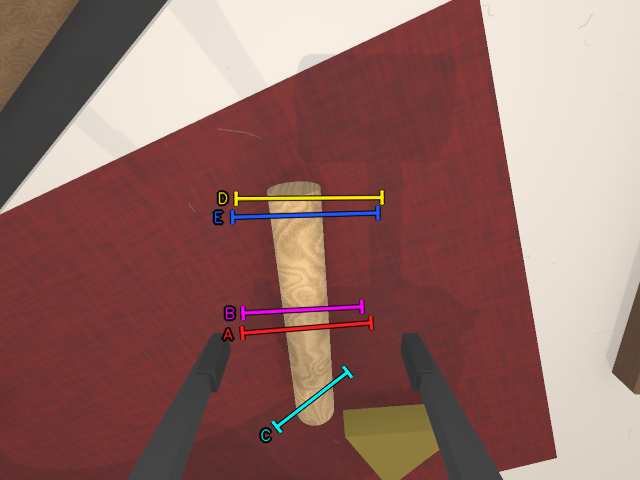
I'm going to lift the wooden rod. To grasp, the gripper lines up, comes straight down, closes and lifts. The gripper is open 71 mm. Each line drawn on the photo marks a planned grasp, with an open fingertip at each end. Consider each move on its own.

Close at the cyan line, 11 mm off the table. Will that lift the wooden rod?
No

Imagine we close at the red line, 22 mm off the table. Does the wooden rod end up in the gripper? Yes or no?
No
